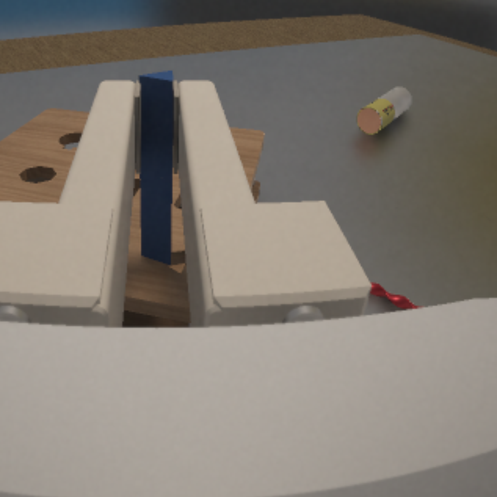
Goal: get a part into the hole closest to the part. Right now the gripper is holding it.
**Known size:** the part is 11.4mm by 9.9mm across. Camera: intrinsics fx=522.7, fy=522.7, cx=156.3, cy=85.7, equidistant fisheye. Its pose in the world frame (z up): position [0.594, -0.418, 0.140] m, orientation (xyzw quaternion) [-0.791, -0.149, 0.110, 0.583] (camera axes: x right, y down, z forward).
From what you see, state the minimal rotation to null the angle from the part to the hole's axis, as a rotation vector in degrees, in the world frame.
[0, 0, 0]
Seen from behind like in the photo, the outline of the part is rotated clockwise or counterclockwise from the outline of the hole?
counterclockwise
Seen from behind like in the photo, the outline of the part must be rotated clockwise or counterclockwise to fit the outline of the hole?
clockwise
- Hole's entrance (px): (174, 258)
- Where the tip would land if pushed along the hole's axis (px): (160, 256)
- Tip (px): (160, 255)
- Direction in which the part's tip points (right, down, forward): [0.00, 0.96, 0.30]
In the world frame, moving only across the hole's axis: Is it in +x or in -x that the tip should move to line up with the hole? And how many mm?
+x, 5 mm
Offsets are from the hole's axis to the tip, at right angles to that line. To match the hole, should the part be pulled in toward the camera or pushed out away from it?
Pulled in
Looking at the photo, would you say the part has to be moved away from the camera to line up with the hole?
No
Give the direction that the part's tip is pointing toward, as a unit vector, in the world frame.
[0.00, 0.00, -1.00]
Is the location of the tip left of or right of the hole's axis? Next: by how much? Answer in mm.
Left, 5 mm
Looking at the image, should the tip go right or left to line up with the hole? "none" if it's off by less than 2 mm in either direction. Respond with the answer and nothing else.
Right
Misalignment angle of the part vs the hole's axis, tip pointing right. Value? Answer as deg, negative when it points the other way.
0
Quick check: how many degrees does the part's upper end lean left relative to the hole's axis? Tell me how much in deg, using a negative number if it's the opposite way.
0
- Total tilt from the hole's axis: 0°
